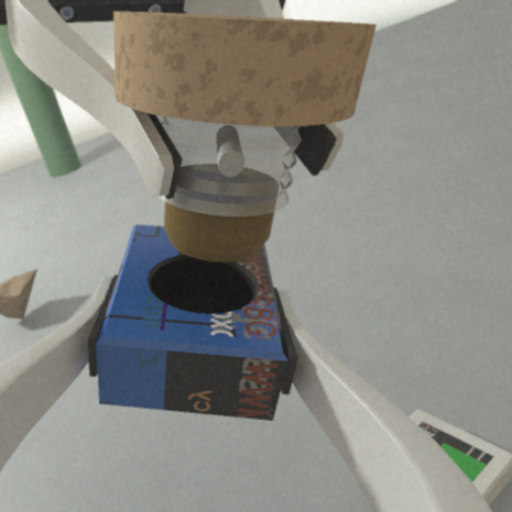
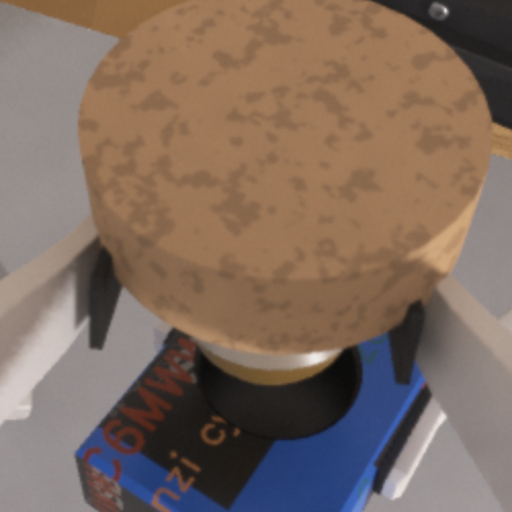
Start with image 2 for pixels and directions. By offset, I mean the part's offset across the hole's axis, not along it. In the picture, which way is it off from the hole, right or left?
left
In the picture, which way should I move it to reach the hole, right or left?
right
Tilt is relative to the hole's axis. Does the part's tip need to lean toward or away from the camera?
It needs to lean toward the camera.
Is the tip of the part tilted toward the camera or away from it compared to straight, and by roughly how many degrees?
Away from the camera, 2°
